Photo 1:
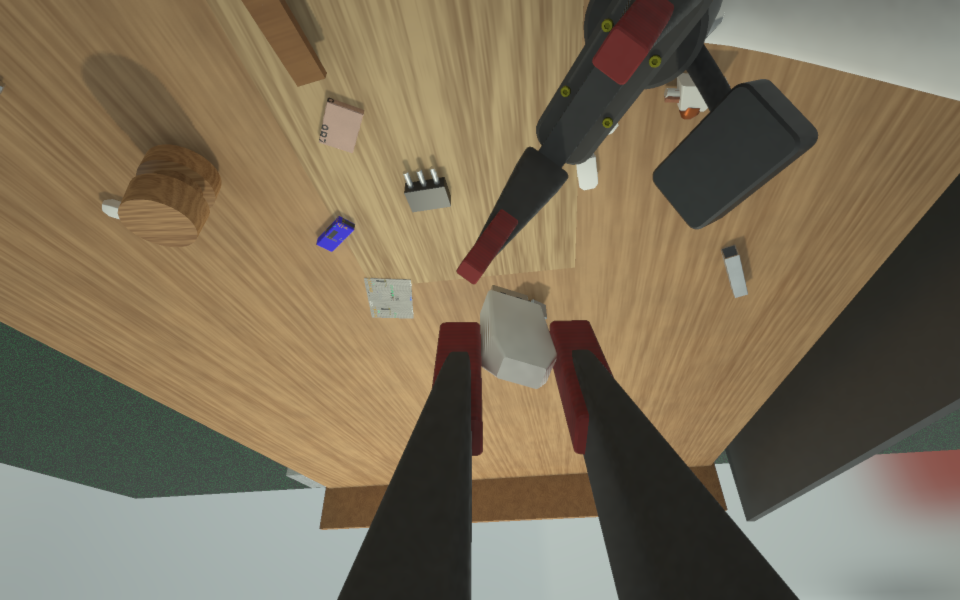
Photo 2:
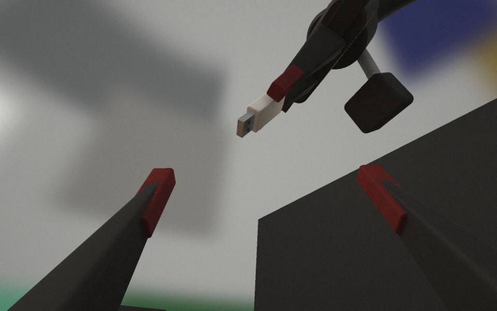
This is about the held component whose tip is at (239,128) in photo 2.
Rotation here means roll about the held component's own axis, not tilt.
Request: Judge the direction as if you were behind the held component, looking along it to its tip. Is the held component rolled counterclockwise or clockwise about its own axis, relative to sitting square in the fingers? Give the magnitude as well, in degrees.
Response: 19.0° clockwise
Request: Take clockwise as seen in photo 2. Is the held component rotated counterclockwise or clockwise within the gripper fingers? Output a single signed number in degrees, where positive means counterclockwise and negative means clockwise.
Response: +19.0
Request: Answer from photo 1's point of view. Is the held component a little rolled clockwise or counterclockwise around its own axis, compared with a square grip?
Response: clockwise
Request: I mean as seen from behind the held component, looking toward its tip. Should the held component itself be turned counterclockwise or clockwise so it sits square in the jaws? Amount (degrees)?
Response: 19.0° counterclockwise
